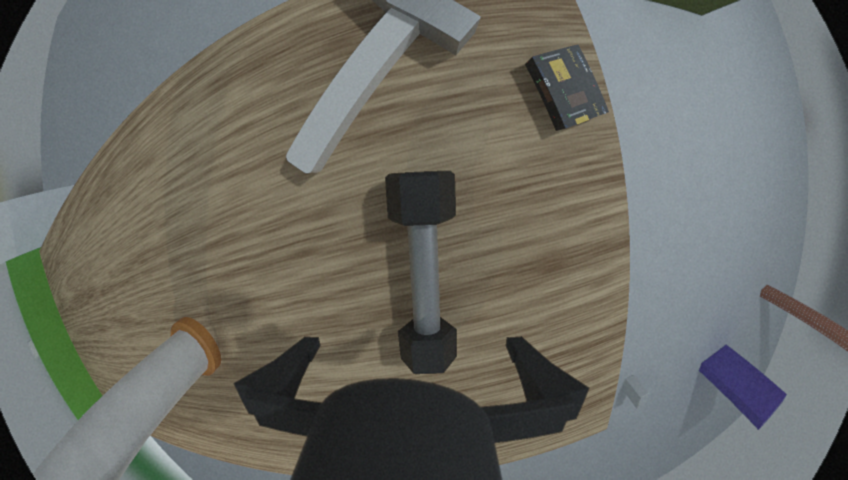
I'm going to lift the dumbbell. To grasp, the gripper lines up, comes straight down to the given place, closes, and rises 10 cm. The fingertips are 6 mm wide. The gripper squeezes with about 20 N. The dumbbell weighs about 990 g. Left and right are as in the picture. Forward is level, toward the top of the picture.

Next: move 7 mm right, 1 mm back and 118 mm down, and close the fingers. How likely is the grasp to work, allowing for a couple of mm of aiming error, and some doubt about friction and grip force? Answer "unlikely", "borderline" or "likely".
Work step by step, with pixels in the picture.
Open fingertips: (370, 269) and (480, 268)
Their height above the table: 7 mm
Way in: clear.
The fingers overlap it by 29 mm from their tips.
Width at the pads: 23 mm
Once gripped, the pads press on it about 5° from head-on.
Weight: about 990 g
Center of mass: (424, 278), 2 mm horizontally from the middle of where it's gripped
The pads can hold that.
Answer: likely

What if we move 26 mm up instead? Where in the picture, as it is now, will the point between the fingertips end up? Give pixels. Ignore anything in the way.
(408, 378)

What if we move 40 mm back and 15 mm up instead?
(411, 414)

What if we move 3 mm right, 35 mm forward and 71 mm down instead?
(420, 243)

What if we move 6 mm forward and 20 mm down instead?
(412, 316)

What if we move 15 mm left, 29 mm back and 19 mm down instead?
(390, 363)

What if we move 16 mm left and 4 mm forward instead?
(379, 337)

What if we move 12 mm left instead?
(388, 344)

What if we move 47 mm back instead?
(412, 404)
